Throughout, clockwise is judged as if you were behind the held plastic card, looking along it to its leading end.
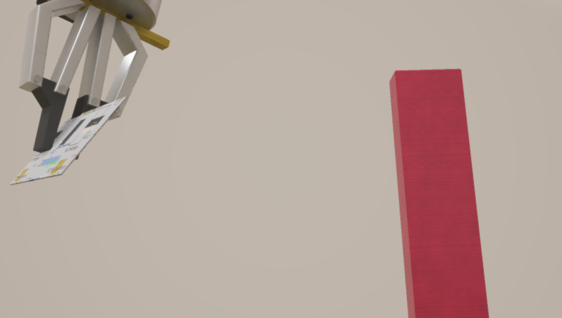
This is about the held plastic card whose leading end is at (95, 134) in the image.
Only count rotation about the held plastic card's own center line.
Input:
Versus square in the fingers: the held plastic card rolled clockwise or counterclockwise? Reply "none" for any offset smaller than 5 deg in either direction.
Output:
counterclockwise
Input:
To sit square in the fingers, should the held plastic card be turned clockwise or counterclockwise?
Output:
clockwise
